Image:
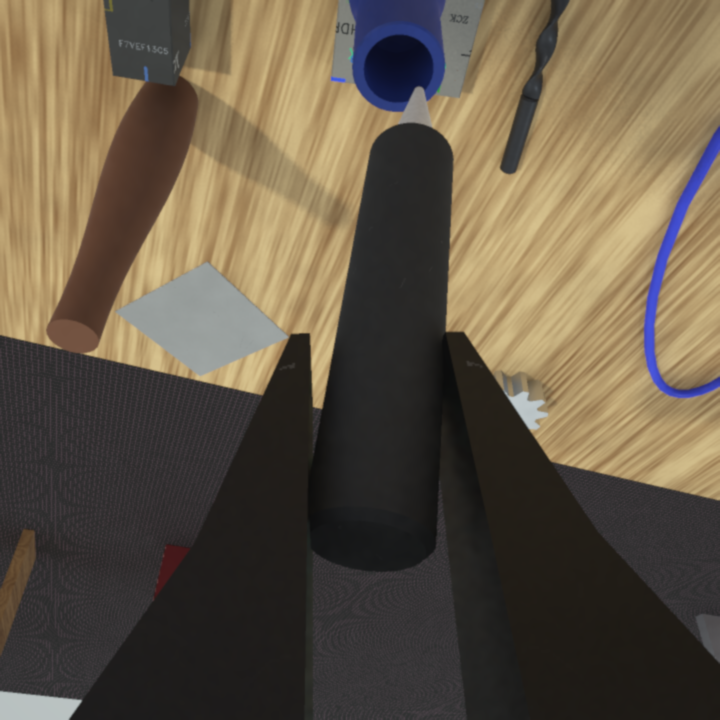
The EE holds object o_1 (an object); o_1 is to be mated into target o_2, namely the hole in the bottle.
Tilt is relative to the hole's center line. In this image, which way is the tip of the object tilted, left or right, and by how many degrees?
Right, 5 degrees
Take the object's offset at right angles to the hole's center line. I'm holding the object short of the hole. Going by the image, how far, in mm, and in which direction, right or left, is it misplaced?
3.9 mm, right
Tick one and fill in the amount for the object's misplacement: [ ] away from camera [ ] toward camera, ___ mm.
Away from camera, 0.6 mm
